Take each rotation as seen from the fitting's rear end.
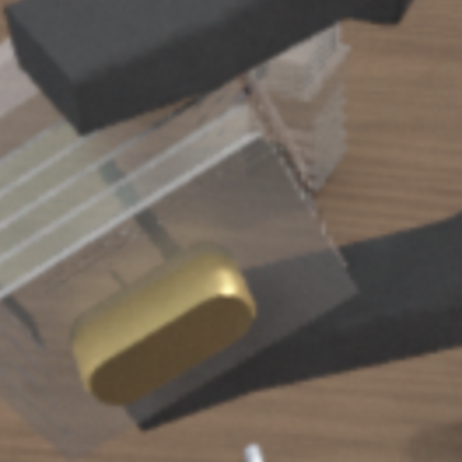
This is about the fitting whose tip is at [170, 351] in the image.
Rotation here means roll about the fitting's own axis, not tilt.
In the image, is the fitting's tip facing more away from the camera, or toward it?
toward
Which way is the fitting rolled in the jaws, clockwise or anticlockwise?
clockwise
